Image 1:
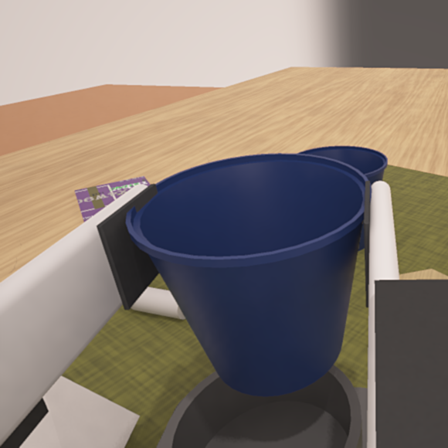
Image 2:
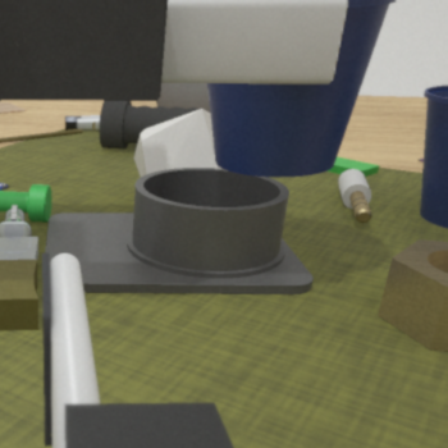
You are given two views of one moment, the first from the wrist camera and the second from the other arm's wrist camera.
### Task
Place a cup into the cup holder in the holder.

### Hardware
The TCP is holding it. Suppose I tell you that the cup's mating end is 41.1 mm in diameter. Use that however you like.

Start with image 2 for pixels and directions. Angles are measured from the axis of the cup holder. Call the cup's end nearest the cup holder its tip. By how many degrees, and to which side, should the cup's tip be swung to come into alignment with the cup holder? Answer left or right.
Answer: 2 degrees, left

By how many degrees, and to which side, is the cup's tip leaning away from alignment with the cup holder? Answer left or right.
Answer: 2 degrees, right

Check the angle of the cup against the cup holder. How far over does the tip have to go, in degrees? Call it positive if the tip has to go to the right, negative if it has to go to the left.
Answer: -2°

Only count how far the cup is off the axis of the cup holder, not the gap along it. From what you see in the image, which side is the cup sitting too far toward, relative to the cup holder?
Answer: The right

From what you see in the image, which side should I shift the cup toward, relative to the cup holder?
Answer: The left

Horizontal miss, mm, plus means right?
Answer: 21.3 mm
